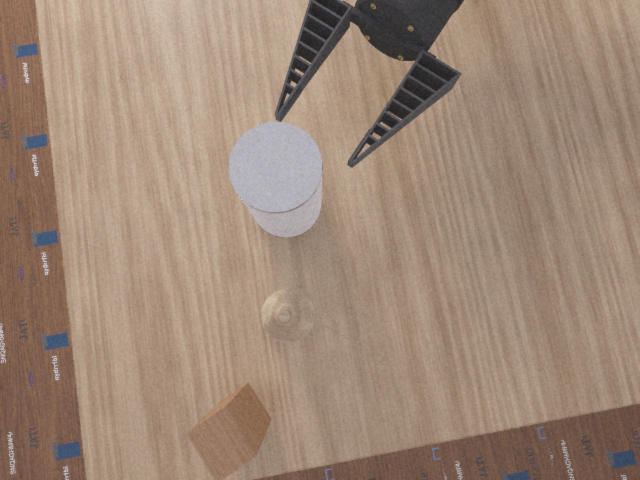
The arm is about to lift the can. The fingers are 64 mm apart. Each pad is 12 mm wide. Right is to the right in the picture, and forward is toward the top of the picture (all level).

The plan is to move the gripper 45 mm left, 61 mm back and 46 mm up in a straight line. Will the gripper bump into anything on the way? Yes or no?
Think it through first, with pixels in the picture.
Path of the gripper's tip: (313, 141) to (245, 203)
Height above the table: 85 mm to 131 mm
After 31 mm, a finger hits the can at (255, 135).
Answer: Yes
